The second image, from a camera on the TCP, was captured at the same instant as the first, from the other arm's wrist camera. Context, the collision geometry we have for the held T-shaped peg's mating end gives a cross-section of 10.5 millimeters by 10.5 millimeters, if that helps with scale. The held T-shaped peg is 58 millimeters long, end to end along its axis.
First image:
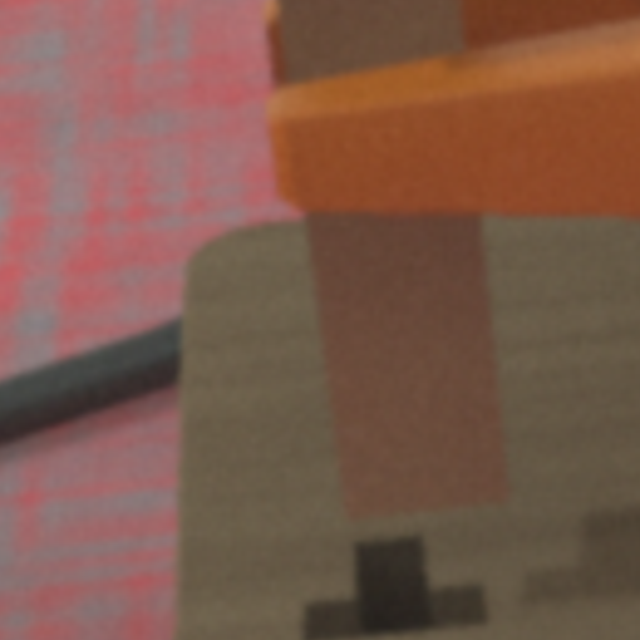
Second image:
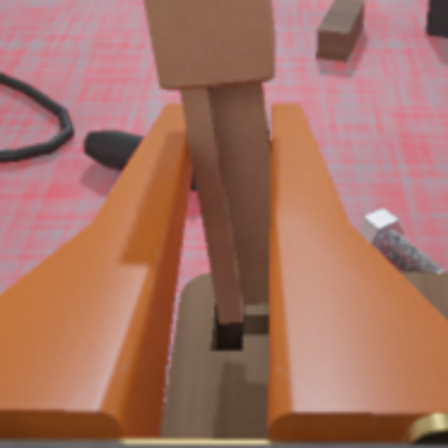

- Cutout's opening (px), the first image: [391, 585]
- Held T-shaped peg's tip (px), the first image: [423, 463]
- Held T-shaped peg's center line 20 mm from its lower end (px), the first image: [392, 200]
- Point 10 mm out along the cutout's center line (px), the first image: [374, 453]
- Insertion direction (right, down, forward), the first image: [0.10, 0.88, 0.47]
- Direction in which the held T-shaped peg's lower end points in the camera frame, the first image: [0.09, 0.83, 0.56]
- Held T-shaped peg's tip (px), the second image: [254, 297]
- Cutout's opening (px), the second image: [249, 325]
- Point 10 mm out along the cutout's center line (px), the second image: [248, 276]
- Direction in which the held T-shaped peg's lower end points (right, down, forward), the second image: [0.11, 0.86, 0.49]
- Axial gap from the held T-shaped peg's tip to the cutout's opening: 0.0083 m
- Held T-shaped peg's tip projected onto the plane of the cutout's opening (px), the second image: [254, 338]
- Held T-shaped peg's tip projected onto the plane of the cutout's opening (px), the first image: [436, 572]

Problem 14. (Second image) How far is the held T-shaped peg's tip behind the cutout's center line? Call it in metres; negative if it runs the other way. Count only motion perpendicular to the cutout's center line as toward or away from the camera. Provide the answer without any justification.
-0.0030

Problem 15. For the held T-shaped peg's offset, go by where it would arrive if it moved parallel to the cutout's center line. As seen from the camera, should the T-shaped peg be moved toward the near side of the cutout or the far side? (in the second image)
far

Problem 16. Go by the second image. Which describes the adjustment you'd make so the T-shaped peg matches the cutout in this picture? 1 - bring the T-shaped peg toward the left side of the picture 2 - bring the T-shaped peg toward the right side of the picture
1

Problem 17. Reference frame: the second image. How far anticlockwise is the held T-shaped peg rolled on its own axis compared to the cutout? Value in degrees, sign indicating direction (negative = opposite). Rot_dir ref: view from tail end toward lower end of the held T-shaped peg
0

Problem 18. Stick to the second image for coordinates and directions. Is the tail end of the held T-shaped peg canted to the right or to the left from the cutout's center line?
Left

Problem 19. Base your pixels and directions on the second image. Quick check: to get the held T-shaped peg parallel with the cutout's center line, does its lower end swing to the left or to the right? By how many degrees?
Left, 6 degrees
